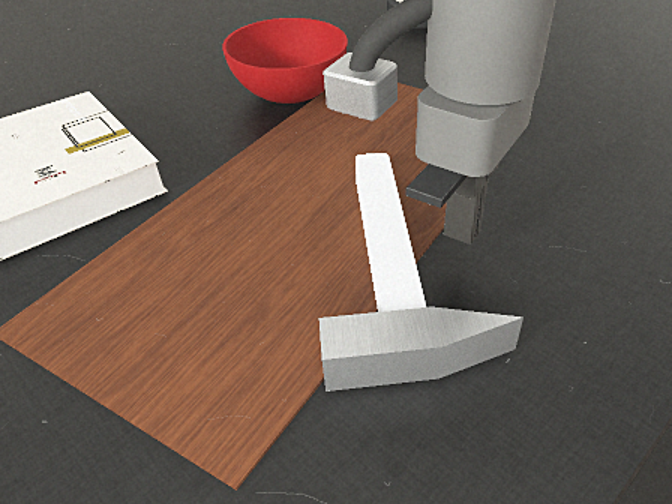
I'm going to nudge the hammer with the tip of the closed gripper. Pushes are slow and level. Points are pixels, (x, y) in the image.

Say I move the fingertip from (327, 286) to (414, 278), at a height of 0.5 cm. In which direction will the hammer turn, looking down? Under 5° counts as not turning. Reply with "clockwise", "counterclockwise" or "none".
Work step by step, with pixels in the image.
In the image, it goes mostly right.
The center of mass is at (401, 334). Projected to the push's height, it's at (400, 344).
The push's line passes above the center of mass.
Pushing right, above the center of mass, turns it clockwise.
Answer: clockwise
